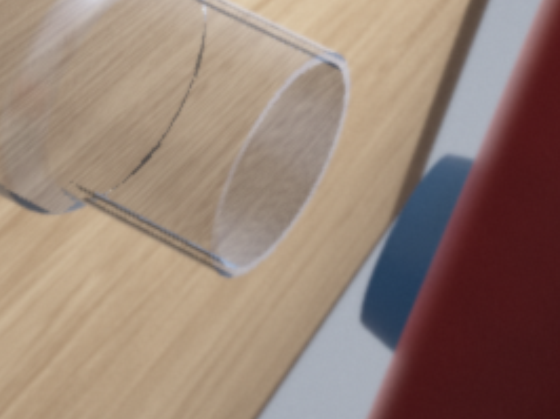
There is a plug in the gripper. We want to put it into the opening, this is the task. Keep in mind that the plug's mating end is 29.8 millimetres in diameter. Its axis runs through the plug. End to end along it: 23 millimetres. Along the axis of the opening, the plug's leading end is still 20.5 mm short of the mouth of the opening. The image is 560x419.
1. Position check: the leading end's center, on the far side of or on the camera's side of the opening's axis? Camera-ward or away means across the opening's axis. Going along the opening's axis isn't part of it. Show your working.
Leading end at x=409, y=240, opening at x=285, y=166
Gap along the axis ≈ 20.5 mm
Pushed straight in, it lands at x=269, y=169
Its miss has a component of 12.4 px towards the camera
Scale that way ≈ 2.66 px/mm
Offset = 12.4 / 2.66 = 4.7 mm
Answer: Camera's side

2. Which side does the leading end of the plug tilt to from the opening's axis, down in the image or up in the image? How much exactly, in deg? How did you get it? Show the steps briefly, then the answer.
Leading end at x=409, y=240
10 mm back along its center line: x=480, y=275
If it were straight, that would be at x=480, y=275
The difference has a component of 0.0 px up in the image
At about 8.11 px/mm, that's 0.0 / 8.11 = 0.0 mm
Its rear end leans asin(0.0 / 10) = 0° that way
Answer: 0 degrees

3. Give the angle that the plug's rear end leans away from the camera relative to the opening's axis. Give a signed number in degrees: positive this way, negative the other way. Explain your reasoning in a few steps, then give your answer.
If it were straight, the plug would be seen about 78° from end-on
It's seen about 78° from end-on
Its rear end leans 78 - 78 = 0°
Answer: 0

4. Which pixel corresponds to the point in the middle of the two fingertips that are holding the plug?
x=506, y=255

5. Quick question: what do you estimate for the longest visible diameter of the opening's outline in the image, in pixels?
228 px

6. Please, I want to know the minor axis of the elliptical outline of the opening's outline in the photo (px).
78 px

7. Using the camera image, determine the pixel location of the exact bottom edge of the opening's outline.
x=232, y=268

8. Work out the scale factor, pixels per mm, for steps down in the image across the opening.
7.6

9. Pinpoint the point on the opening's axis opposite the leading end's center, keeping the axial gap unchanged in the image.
x=421, y=234
